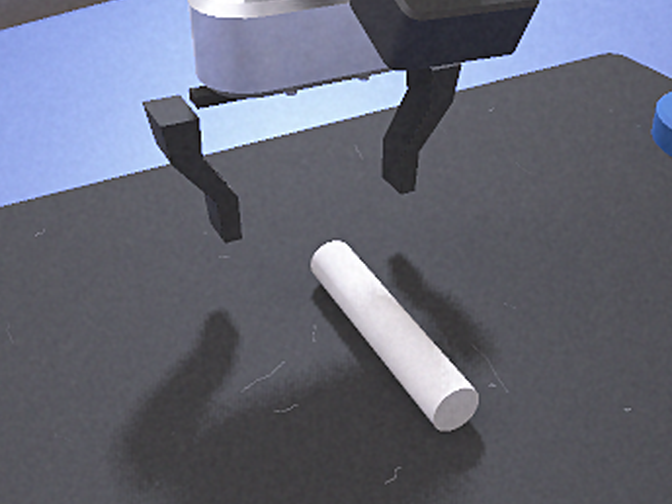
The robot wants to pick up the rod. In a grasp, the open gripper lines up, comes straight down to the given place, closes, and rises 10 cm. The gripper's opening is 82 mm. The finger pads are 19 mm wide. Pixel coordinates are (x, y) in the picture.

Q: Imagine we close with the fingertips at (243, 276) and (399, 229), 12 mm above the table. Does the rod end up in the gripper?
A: Yes.
